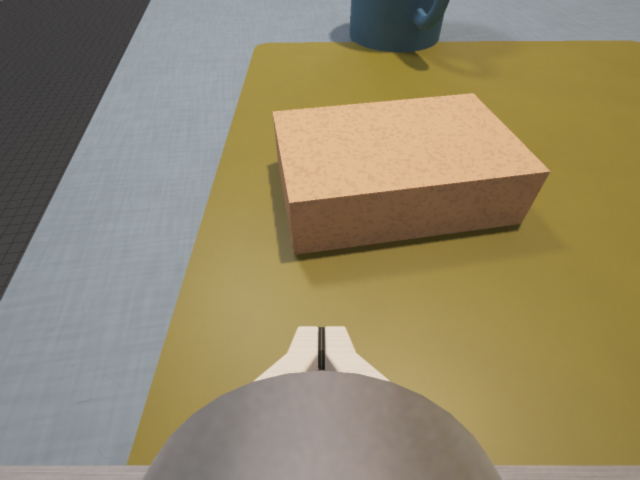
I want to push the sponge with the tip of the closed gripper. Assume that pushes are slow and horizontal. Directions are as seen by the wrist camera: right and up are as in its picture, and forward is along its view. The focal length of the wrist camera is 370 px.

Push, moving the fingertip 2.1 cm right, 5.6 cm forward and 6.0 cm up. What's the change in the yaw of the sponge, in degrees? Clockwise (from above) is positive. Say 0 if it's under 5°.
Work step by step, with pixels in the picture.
The push goes from (321, 343) to (365, 185).
In the picture, it goes mostly up.
The center of mass is at (392, 165). Projected to the push's height, it's at (390, 178).
The push's line passes left of the center of mass.
Pushing up, left of the center of mass, turns it clockwise.
Answer: 16
